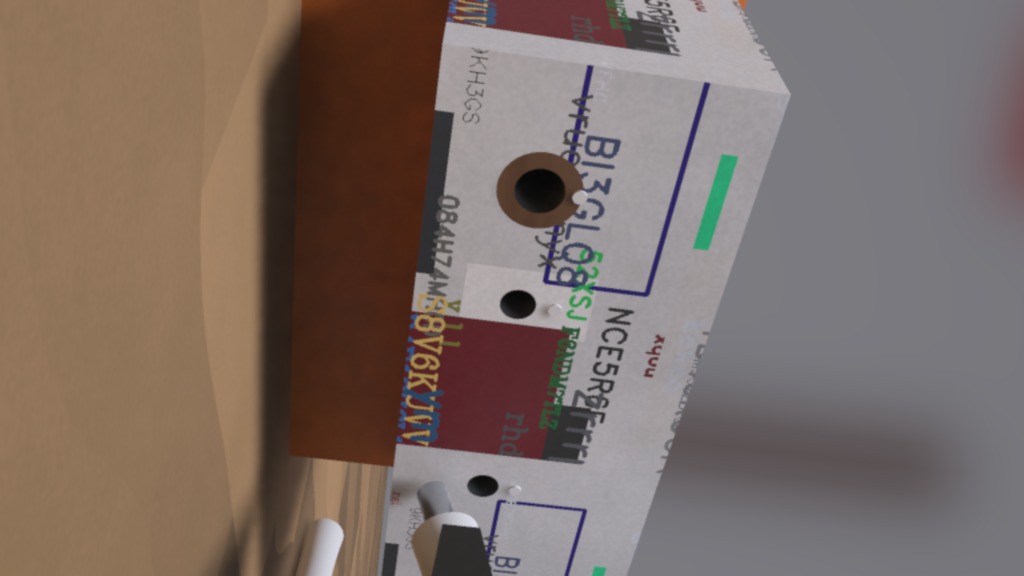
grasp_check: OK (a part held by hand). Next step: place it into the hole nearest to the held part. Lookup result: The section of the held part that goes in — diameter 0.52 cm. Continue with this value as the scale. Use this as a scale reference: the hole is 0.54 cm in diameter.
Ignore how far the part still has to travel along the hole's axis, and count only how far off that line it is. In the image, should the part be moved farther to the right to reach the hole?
Yes
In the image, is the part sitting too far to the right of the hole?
No
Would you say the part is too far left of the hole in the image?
Yes
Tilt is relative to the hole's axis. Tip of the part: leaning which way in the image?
Left
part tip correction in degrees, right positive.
16
